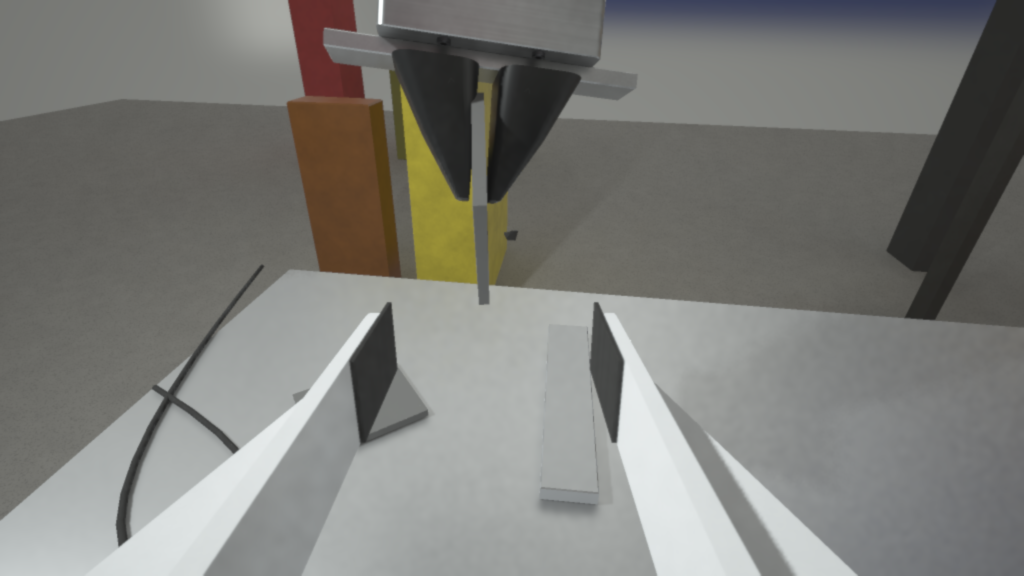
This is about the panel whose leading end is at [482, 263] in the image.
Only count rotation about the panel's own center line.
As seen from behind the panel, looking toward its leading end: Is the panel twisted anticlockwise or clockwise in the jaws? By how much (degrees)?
9.1° clockwise
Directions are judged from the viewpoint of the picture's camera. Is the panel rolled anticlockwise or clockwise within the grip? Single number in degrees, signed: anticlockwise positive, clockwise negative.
9.1
